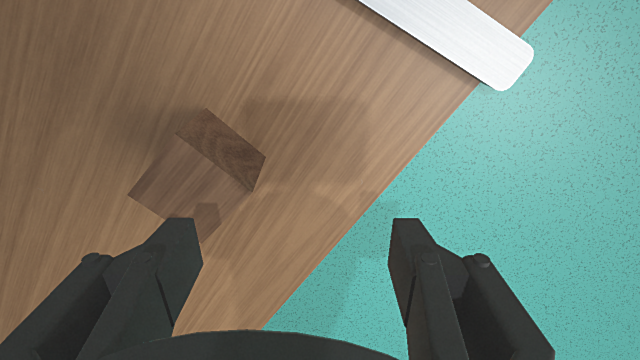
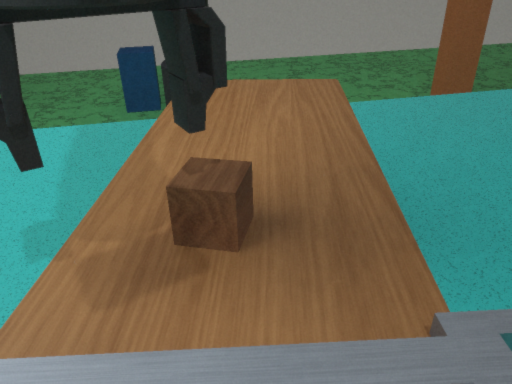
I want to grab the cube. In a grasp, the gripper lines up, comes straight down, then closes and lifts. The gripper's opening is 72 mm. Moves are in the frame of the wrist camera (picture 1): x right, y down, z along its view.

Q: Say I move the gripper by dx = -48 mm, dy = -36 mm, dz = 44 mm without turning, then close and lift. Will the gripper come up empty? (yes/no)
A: no

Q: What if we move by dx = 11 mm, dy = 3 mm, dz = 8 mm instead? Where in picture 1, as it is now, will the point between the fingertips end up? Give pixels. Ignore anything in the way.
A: [324, 245]

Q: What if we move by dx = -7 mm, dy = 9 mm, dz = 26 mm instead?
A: [284, 250]

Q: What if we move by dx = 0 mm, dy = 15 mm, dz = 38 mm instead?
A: [300, 258]

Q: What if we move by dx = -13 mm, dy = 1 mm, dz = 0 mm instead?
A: [259, 245]

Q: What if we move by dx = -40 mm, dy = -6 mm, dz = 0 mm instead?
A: [189, 225]

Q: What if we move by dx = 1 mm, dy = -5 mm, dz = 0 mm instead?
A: [295, 229]

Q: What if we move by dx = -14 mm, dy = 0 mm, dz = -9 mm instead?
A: [252, 247]
